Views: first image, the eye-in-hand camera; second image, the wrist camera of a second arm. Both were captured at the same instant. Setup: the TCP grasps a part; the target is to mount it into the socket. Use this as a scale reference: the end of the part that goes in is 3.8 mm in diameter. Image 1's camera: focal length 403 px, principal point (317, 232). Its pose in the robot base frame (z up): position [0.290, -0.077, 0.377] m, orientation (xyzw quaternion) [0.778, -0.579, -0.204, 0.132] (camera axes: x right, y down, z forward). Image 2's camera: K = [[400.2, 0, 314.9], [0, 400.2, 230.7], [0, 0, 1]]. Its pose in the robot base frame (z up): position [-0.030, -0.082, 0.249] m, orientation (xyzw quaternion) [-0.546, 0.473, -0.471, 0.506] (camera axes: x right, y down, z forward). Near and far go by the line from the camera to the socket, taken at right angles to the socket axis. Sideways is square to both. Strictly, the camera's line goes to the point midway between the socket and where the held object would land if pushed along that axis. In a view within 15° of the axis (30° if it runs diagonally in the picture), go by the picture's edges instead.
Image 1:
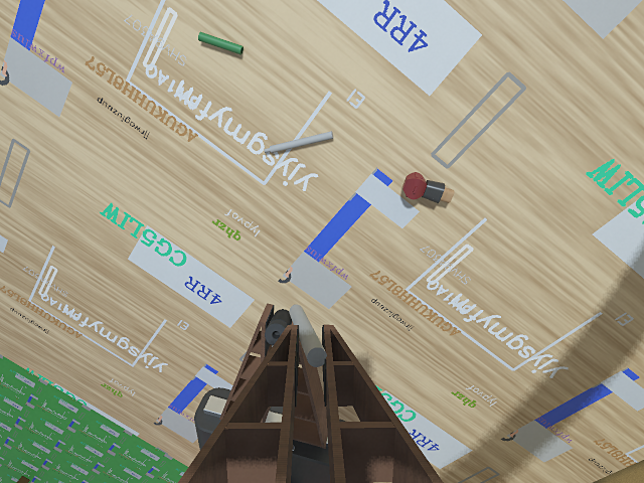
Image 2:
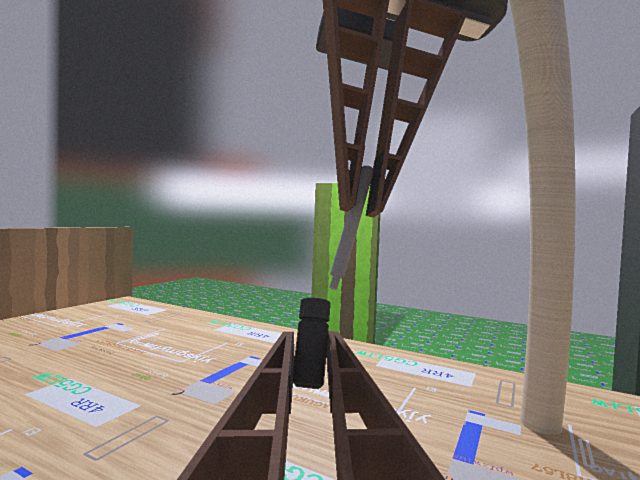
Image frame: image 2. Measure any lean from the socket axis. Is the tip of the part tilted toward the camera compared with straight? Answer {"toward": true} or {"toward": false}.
{"toward": true}
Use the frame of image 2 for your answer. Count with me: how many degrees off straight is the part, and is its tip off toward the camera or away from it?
2 degrees, toward the camera.
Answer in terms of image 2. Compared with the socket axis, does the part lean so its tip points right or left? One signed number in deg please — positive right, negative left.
-11
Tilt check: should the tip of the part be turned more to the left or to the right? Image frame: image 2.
right
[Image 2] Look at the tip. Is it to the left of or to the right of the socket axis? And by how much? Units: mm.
right, 7.2 mm
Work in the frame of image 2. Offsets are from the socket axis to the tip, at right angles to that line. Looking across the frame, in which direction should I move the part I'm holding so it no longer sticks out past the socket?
To the left.
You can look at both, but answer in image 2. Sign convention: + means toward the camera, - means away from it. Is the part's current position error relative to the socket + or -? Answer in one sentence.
The error is -.
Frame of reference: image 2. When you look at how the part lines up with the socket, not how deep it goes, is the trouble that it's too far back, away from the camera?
Yes
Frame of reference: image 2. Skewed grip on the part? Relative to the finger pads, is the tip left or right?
left
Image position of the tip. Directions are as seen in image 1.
(294, 308)
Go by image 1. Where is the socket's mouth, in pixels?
(275, 335)
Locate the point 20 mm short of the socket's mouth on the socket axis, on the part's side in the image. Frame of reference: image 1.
(270, 347)
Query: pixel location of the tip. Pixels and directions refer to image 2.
(333, 288)
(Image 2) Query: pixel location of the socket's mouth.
(315, 300)
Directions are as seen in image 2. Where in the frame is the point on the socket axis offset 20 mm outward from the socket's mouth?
(320, 255)
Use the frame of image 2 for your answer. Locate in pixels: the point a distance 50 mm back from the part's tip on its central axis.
(359, 199)
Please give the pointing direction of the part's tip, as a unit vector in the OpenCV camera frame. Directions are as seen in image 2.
[-0.29, 0.88, -0.39]
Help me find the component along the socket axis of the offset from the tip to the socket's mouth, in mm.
10.6 mm
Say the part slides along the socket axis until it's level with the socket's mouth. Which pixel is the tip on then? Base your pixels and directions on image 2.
(331, 311)
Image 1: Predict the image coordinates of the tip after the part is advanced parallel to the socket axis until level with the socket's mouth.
(296, 303)
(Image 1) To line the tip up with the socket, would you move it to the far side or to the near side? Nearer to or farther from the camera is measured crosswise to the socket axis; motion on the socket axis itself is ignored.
far side
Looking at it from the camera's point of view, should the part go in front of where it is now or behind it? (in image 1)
behind
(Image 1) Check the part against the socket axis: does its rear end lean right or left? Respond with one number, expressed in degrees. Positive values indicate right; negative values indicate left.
11
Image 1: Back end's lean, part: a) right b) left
a
